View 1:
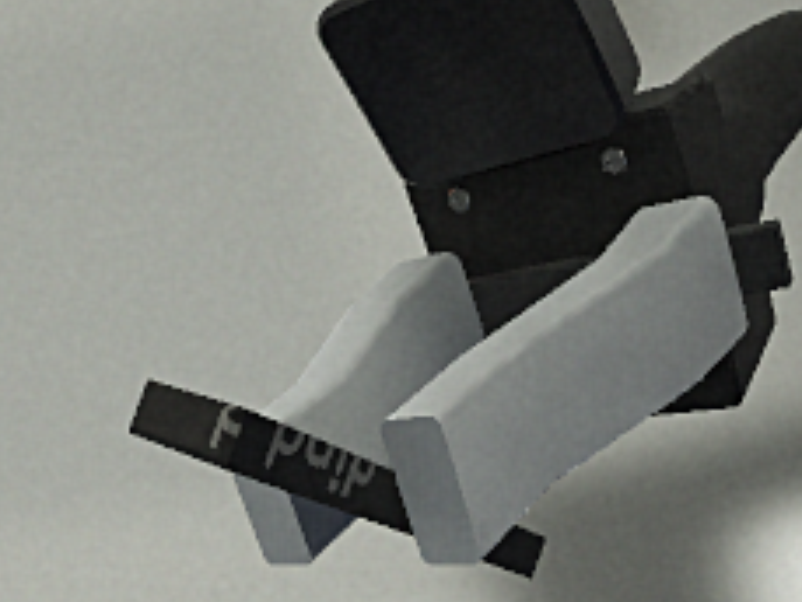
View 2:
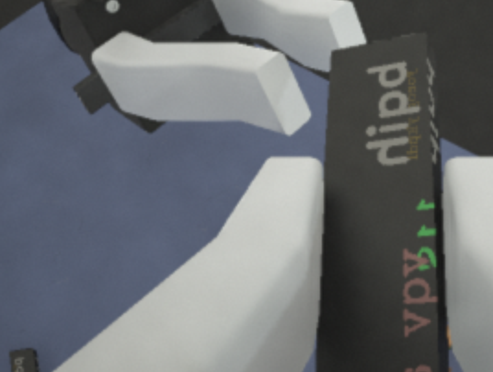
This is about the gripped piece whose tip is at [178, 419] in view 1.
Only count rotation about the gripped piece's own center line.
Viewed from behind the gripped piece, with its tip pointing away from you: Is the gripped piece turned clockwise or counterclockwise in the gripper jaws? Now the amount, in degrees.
18° counterclockwise
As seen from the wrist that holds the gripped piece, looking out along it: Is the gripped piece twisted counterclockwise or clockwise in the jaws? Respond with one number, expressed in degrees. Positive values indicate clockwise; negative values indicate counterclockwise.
-18
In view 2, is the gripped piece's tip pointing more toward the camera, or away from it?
Away
